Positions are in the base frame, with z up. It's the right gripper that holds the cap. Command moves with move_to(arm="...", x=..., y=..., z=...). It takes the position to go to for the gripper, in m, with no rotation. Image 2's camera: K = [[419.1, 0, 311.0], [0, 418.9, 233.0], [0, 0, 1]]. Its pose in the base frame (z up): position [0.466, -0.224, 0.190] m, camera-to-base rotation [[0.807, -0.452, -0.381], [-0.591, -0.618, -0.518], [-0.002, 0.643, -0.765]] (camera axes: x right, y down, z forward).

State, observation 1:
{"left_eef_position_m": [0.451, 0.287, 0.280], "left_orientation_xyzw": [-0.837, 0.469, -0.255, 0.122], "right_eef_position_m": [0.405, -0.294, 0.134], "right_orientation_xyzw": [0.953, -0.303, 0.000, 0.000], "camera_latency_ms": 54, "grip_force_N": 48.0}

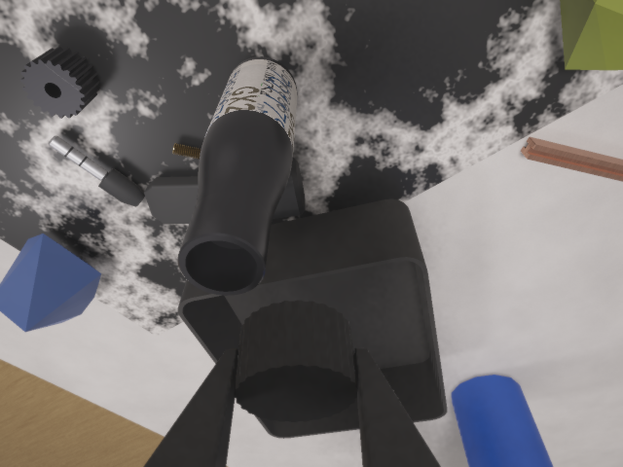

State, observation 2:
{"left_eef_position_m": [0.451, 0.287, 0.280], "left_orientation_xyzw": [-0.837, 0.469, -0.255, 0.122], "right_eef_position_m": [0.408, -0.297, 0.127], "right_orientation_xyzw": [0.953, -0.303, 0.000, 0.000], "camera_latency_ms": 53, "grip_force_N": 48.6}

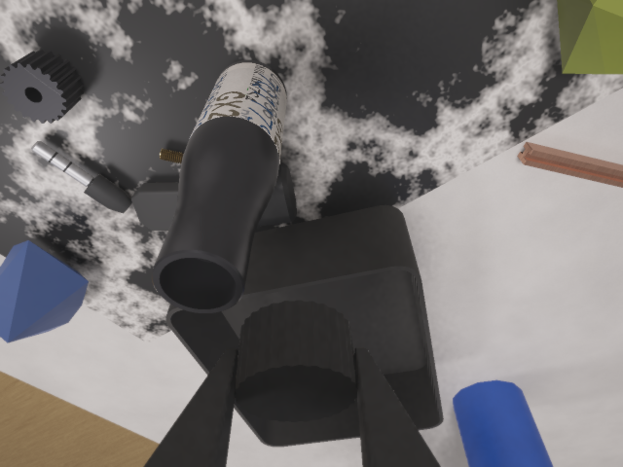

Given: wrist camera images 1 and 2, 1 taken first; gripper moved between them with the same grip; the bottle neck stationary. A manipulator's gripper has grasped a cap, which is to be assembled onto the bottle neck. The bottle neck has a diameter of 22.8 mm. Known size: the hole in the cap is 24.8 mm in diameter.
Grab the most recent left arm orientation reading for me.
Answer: [-0.837, 0.469, -0.255, 0.122]
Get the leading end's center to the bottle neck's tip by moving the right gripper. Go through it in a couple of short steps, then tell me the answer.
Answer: Now at [0.408, -0.297, 0.127]
Move by [-0.009, 0.029, -0.001]
x: 0.408 - 0.009 = 0.399
y: -0.297 + 0.029 = -0.268
z: 0.127 - 0.001 = 0.126
=> move_to(arm="right", x=0.399, y=-0.268, z=0.126)
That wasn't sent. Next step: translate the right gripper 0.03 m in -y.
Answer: move_to(arm="right", x=0.408, y=-0.327, z=0.127)
